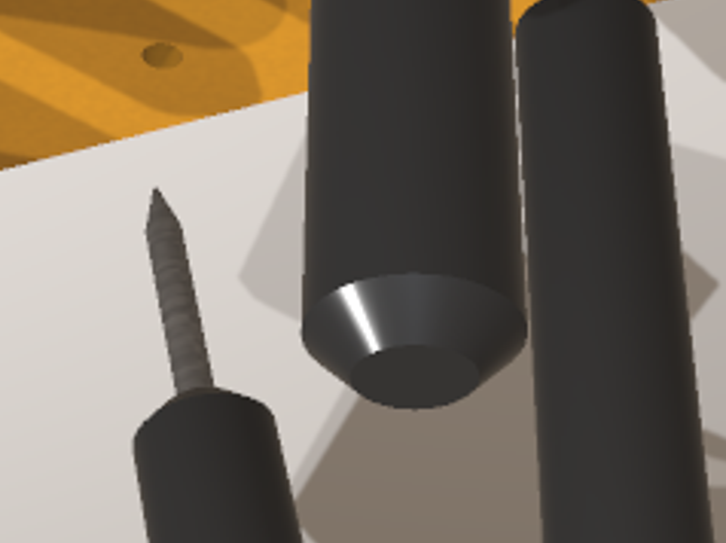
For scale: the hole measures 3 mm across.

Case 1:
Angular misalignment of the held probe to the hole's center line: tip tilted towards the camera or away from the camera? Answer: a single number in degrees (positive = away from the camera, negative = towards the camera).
8

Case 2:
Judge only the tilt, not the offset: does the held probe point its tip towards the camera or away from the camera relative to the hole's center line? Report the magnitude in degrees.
away, 8°

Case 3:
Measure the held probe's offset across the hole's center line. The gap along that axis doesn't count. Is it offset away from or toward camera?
Away

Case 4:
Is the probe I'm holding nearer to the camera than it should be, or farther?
It's farther than it should be.
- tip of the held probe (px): (155, 189)
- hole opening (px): (162, 56)
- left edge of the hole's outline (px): (141, 54)
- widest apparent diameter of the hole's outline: 41 px
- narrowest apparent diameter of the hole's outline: 26 px
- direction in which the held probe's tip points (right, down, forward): [-0.20, -0.72, 0.67]
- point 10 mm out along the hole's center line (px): (152, 166)

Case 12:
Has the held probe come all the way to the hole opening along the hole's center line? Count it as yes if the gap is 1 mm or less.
no
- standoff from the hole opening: 11 mm
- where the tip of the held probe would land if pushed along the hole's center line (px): (165, 71)
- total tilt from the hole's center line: 14°
